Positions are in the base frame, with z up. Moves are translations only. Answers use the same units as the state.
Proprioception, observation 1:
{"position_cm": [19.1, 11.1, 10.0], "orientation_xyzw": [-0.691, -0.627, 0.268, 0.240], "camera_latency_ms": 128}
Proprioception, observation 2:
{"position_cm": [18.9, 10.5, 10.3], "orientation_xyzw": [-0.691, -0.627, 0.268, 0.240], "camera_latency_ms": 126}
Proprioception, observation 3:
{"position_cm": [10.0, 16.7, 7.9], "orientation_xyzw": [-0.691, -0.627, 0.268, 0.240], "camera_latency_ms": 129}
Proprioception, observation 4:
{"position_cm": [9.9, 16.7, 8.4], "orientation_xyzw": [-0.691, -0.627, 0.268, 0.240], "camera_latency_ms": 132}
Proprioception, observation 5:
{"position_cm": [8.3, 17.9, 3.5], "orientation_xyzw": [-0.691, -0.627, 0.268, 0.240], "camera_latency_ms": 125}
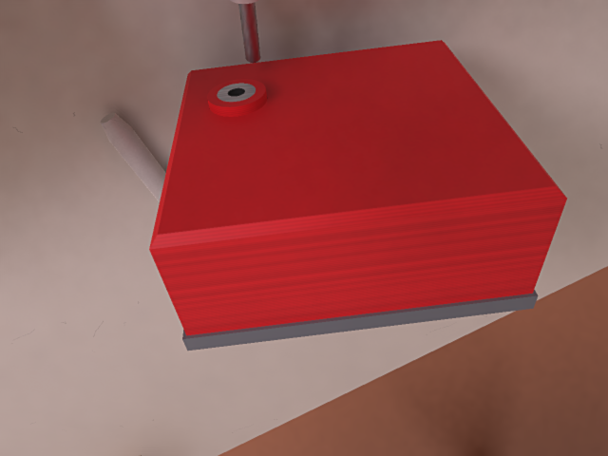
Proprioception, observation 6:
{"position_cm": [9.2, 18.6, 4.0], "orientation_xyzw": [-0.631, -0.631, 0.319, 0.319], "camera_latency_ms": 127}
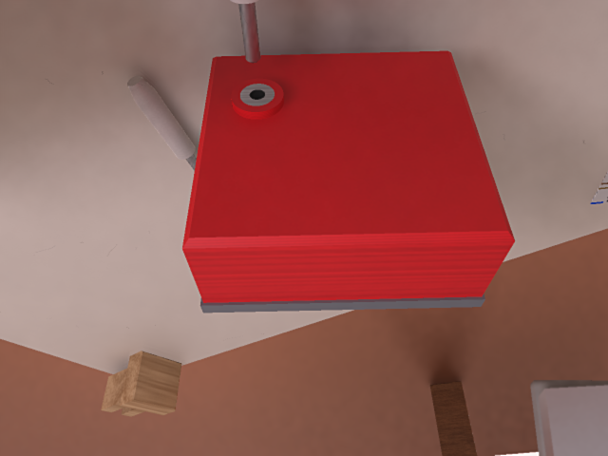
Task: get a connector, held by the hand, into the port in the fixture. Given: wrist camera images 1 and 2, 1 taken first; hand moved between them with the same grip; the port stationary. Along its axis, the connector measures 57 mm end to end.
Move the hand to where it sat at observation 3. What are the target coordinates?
[10.0, 16.7, 7.9]
